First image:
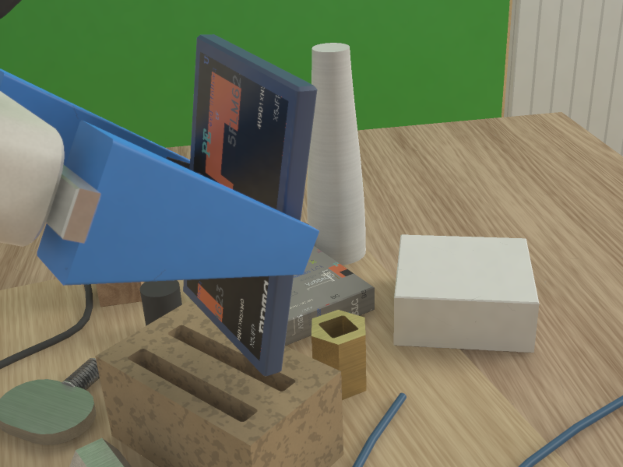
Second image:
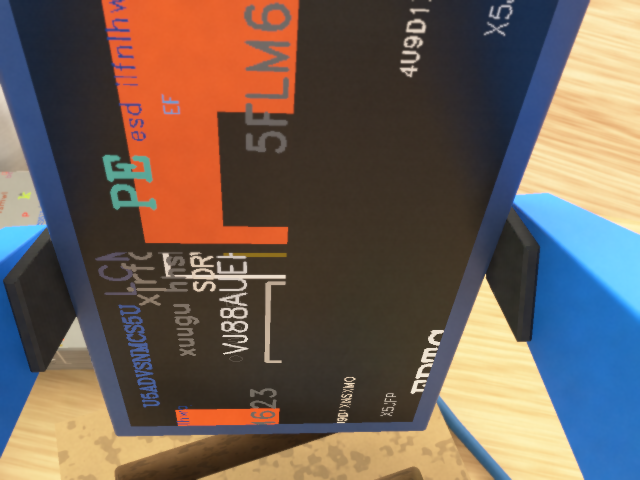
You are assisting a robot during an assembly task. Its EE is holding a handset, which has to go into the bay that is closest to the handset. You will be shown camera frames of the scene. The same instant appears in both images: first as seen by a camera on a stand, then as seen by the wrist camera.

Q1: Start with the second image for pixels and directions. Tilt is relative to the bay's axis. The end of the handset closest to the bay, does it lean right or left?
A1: It leans left.
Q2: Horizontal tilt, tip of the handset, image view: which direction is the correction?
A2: Right
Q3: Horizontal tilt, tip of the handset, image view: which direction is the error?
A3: Left
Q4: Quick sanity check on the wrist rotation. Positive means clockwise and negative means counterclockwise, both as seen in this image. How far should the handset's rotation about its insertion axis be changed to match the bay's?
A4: -16°
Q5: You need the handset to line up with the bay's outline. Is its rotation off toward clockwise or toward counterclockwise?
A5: It's off toward clockwise.
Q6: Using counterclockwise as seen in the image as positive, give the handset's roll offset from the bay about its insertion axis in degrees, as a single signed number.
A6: -16
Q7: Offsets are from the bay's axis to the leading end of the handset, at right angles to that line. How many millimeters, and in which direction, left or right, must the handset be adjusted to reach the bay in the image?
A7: 4.2 mm, left
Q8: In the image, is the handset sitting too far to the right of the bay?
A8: Yes
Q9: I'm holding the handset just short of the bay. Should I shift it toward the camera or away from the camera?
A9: I should shift it away from the camera.
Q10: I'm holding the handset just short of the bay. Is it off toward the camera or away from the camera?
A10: It's off toward the camera.
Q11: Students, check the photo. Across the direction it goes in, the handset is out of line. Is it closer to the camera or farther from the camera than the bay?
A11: Closer
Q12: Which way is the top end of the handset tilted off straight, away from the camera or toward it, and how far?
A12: Away from the camera, 7 degrees
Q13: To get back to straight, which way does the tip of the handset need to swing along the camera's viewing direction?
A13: Away from the camera
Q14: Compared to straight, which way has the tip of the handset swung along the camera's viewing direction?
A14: Toward the camera
